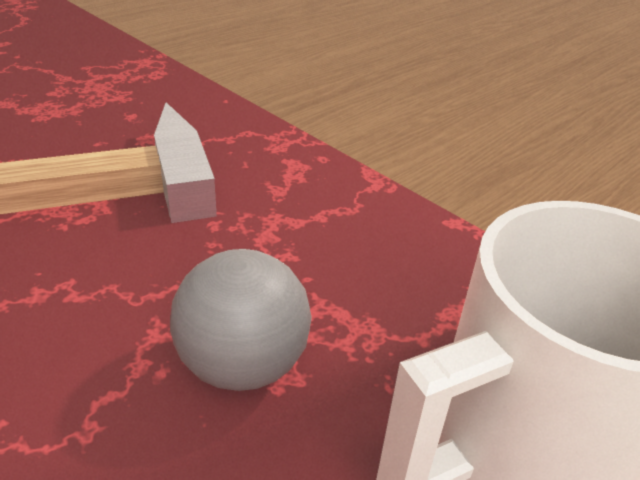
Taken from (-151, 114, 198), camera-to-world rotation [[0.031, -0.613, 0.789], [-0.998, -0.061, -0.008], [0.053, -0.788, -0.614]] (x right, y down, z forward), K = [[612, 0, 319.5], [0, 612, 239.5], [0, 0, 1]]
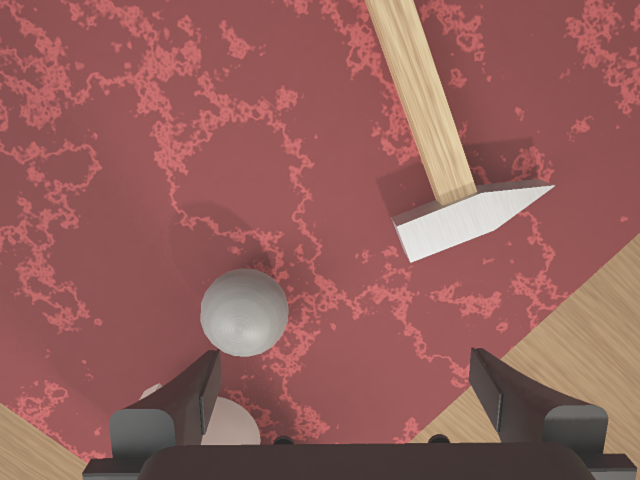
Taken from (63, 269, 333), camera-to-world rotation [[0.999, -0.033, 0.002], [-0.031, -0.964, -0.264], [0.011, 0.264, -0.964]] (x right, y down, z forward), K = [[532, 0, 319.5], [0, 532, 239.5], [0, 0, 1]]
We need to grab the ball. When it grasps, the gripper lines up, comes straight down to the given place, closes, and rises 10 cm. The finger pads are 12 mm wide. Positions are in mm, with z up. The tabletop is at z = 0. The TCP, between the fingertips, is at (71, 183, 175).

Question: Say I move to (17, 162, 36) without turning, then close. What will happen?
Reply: It slips out of the fingers as they lift.

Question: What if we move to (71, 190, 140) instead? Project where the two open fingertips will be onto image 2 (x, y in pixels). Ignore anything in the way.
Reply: (234, 306) and (445, 304)

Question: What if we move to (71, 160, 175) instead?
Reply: (226, 426) and (466, 424)
